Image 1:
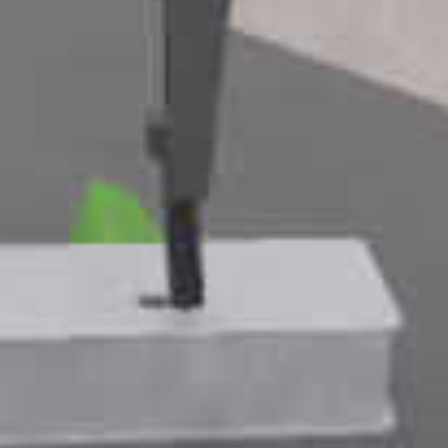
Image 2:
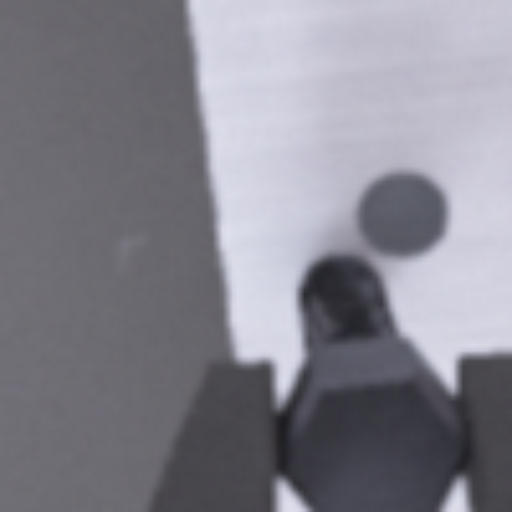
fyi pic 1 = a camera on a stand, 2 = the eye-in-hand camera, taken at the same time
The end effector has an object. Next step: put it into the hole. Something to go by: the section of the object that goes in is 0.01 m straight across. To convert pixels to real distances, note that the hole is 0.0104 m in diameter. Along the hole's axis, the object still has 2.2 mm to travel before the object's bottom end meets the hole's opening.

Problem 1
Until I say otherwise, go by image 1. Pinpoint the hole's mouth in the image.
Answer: [154, 300]

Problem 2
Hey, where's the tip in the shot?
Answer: [186, 303]

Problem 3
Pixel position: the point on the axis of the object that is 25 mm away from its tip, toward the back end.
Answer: [181, 213]

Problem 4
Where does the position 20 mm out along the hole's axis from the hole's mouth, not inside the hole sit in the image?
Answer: [155, 229]

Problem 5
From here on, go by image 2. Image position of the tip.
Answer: [341, 294]

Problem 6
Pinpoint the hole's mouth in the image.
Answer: [403, 215]

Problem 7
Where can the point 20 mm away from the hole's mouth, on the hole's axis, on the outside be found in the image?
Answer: [415, 277]

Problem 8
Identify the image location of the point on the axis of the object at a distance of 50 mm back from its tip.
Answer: [374, 452]

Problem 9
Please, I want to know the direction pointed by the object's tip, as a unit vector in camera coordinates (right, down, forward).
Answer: [-0.07, -0.14, 0.99]

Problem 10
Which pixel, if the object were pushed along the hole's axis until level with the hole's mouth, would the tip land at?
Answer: [340, 287]

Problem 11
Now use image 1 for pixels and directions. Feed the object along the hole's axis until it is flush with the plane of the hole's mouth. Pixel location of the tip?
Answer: [186, 311]

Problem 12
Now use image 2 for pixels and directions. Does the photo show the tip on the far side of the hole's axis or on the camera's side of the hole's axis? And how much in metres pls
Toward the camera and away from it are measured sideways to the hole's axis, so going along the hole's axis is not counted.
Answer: far side, 0.0073 m

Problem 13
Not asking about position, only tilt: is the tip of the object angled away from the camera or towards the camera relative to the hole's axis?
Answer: away

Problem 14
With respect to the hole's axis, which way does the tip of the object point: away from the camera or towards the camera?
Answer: away

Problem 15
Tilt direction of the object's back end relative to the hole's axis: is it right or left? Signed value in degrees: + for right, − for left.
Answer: +2
